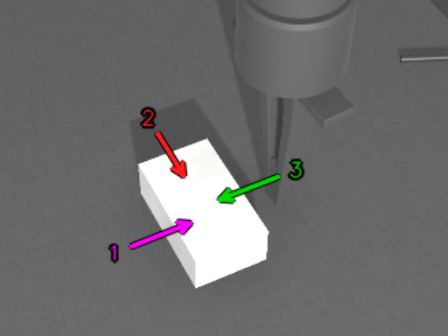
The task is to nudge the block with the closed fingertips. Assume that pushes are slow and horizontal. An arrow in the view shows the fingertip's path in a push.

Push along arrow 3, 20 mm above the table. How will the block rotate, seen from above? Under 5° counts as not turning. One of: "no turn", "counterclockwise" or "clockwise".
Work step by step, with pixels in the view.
The push goes from (278, 176) to (220, 199).
In the view, it goes mostly left.
The center of mass is at (201, 211). Projected to the push's height, it's at (201, 206).
The push's line passes through the center of mass.
Pushing left, through the center of mass, slides it with almost no turn.
Answer: no turn
